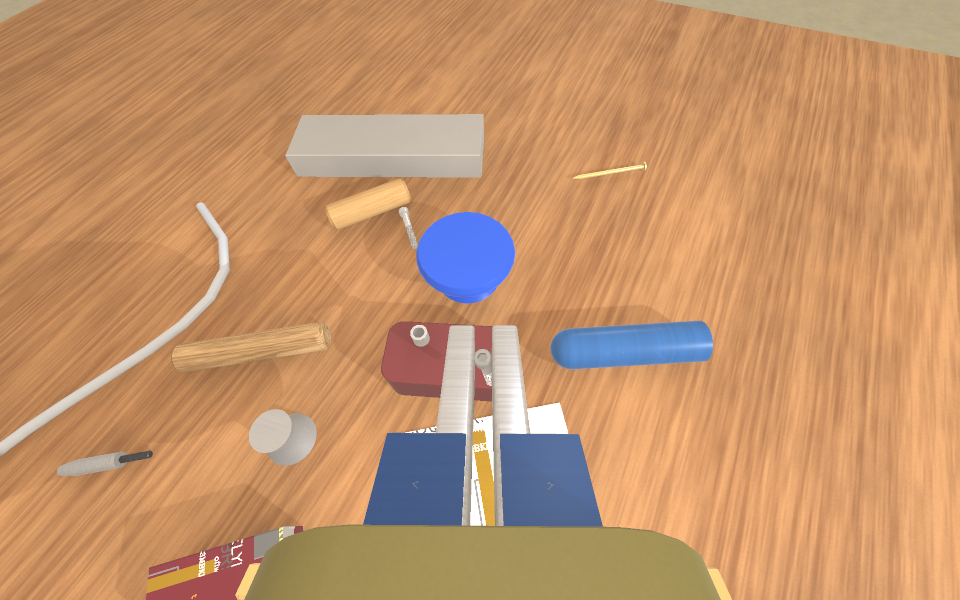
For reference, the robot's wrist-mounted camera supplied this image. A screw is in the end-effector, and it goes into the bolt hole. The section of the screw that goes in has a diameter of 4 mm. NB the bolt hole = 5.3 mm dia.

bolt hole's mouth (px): [418, 332]
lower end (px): [491, 381]
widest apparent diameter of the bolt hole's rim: 11 px
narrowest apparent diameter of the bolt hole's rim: 10 px
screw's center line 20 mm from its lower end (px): [485, 367]
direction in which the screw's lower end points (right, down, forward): [0.12, 0.44, 0.89]
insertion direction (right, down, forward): [0.04, 0.48, 0.87]
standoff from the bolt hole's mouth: 9.3 mm
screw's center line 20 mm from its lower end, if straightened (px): [489, 364]
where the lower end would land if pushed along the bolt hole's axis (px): [491, 388]
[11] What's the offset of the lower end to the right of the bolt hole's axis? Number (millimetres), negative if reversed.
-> 24.1
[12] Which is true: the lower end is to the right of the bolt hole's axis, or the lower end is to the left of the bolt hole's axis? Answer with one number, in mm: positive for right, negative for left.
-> 24.1
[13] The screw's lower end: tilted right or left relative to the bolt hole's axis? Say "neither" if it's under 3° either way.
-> right
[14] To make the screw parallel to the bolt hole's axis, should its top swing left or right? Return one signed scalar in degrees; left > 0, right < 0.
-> -5
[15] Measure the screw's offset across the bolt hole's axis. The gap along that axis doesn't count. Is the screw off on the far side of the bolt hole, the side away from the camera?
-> No
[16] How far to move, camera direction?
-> 35.4 mm away from the camera.
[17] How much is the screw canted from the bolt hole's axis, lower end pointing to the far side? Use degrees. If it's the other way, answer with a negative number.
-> 1
